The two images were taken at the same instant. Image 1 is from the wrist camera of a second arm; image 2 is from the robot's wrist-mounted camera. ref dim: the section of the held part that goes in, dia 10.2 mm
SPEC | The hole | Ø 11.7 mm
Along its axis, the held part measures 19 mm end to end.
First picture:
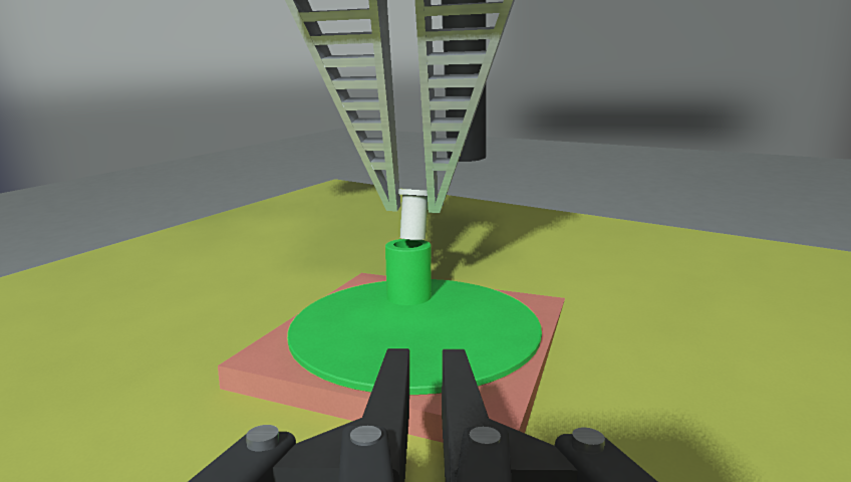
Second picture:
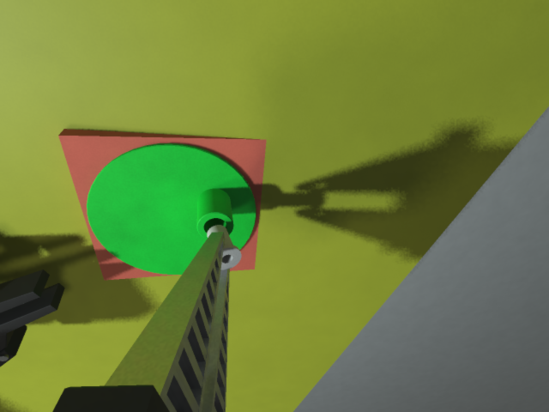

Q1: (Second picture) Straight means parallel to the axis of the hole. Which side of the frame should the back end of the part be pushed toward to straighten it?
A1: Left
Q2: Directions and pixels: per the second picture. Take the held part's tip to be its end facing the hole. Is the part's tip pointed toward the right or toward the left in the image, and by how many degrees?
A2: Toward the left, 12°
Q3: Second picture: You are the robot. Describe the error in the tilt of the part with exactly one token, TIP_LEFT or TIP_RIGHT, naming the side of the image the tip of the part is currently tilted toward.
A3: TIP_LEFT
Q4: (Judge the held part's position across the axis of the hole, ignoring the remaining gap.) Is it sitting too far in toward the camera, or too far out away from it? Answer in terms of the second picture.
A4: Too far out away from it
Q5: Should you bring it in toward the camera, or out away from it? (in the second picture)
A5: In toward the camera
